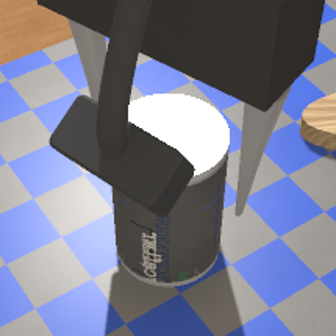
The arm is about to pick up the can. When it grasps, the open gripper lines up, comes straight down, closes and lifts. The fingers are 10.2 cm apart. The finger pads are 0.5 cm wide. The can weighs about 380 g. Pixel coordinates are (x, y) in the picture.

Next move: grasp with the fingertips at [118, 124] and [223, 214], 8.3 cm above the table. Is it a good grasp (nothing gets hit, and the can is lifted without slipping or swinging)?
Yes
